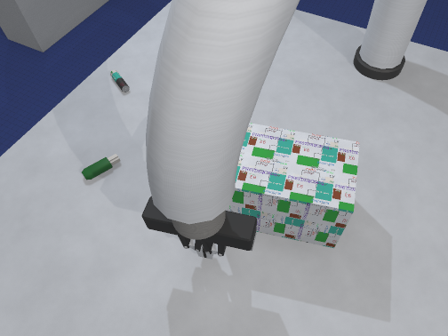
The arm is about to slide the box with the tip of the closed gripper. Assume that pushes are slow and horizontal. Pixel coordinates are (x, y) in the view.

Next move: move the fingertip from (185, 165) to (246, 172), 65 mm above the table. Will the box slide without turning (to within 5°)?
Yes
